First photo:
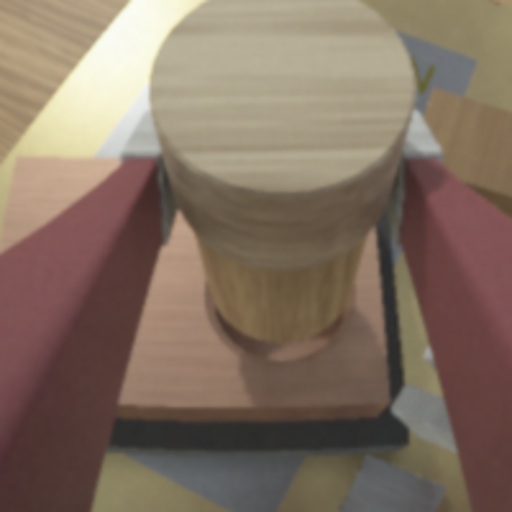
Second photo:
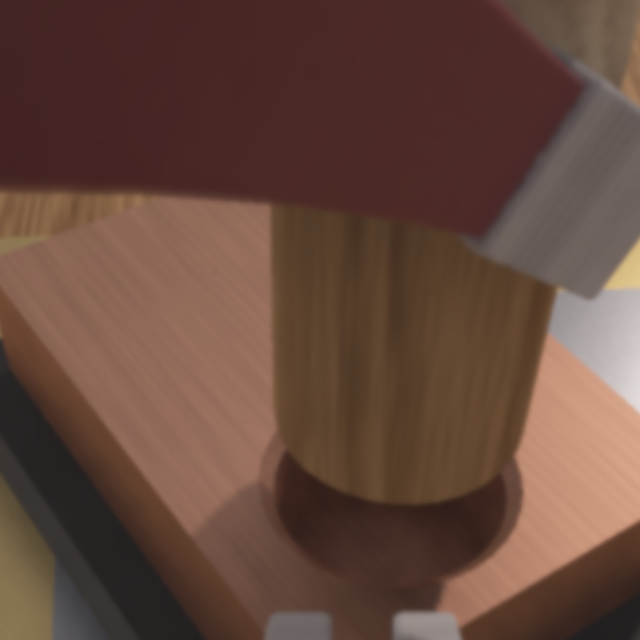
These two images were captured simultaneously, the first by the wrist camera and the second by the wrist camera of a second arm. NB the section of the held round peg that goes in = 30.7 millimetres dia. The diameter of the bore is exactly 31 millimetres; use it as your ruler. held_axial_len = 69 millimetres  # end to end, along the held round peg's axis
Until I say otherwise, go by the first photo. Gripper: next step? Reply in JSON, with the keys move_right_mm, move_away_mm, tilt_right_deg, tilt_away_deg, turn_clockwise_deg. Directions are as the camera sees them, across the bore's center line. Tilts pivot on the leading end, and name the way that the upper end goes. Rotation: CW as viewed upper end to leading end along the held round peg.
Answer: {"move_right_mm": -0.1, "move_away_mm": 0.0, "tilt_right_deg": 0, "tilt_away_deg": 0, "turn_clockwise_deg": 0}
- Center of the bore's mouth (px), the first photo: x=280, y=293
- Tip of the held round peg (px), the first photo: x=280, y=273
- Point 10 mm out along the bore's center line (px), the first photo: x=280, y=279
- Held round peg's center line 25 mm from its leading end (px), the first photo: x=281, y=224
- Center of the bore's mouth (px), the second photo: x=391, y=479
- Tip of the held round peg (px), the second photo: x=399, y=406
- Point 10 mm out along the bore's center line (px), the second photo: x=396, y=427
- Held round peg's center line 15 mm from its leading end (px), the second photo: x=409, y=312
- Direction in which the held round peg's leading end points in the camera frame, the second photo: [-0.05, 0.63, 0.78]
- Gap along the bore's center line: 13.7 mm
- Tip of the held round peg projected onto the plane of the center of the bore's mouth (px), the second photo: x=392, y=480
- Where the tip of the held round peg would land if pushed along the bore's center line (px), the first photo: x=280, y=293
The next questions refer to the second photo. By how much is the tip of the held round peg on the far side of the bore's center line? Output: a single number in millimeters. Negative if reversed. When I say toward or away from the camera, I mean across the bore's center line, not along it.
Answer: -0.1
